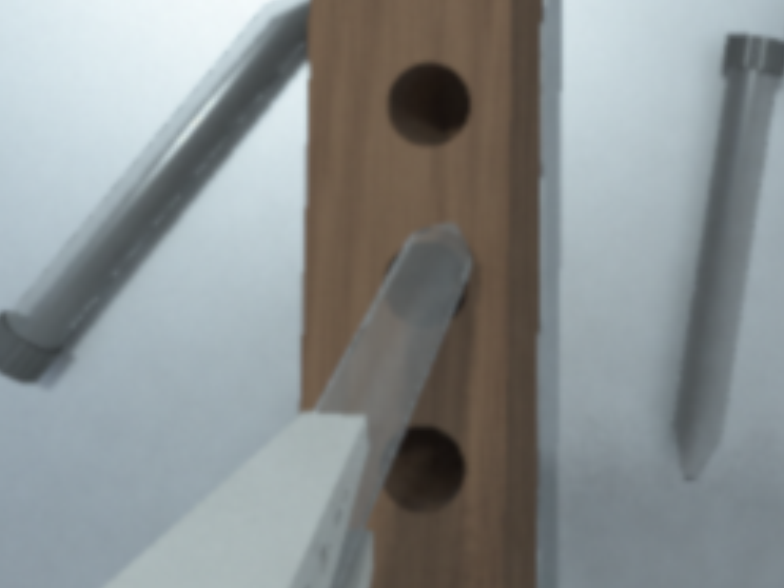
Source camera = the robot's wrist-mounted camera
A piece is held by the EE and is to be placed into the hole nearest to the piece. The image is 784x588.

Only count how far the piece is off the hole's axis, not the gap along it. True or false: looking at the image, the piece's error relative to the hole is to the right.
True
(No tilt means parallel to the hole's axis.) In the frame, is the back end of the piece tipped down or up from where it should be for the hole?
down
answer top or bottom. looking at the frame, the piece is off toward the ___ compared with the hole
top
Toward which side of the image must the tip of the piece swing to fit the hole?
Left
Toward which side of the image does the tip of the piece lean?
Right
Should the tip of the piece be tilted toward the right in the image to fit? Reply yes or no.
no
